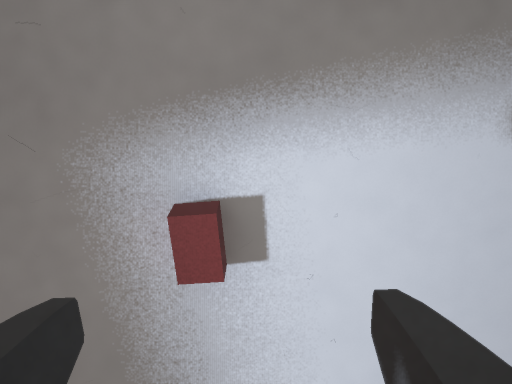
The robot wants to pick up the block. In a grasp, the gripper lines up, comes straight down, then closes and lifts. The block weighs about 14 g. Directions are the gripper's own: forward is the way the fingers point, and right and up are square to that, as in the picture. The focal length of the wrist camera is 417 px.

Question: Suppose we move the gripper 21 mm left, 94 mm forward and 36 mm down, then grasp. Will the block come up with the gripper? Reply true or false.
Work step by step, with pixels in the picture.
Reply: Open fingertips: (129, 263) and (272, 259)
Their height above the table: 23 mm
Way in: clear.
Between the pads: nothing. They close 5 mm short of it.
Answer: false
